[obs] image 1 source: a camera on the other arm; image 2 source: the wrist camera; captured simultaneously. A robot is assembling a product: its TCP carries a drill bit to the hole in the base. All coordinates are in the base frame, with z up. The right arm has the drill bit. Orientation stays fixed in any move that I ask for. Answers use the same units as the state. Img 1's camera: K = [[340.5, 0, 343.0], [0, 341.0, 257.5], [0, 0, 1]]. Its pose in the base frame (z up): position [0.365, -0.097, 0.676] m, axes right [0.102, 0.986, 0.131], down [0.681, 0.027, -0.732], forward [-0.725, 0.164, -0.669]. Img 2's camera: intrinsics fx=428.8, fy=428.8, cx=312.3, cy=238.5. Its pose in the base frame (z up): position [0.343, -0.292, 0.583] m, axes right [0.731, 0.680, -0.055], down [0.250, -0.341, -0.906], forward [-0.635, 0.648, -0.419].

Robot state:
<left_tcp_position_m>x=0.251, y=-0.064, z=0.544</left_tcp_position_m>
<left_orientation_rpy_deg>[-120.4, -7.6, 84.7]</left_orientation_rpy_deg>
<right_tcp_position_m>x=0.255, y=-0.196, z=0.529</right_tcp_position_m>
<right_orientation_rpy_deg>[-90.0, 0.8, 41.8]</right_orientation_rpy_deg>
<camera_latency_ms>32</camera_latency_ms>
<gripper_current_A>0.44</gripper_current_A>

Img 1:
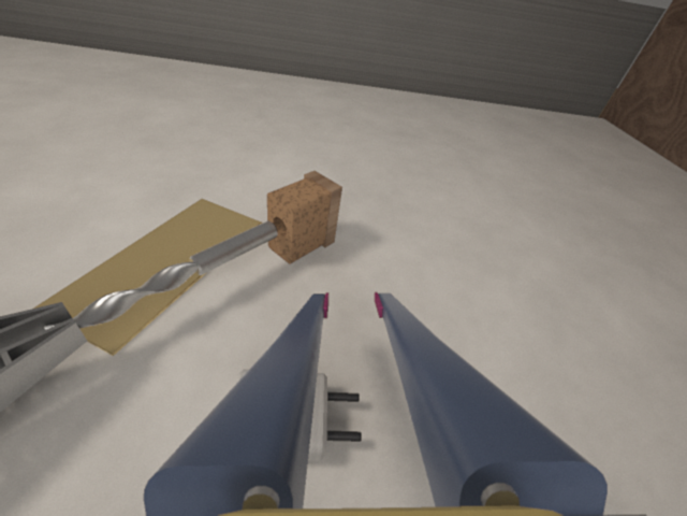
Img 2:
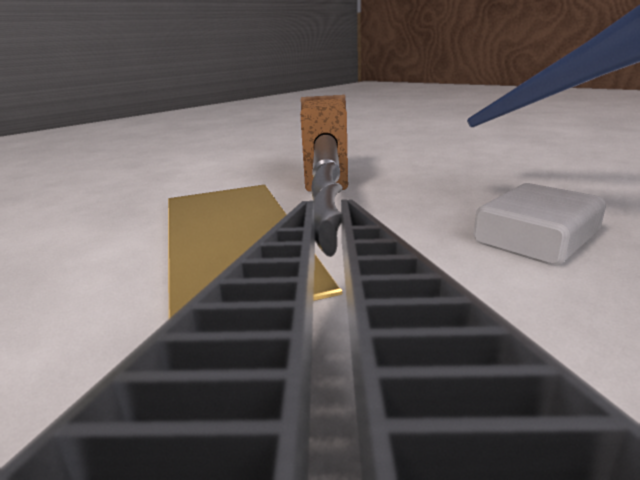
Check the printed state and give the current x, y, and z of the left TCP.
x=0.251, y=-0.064, z=0.544
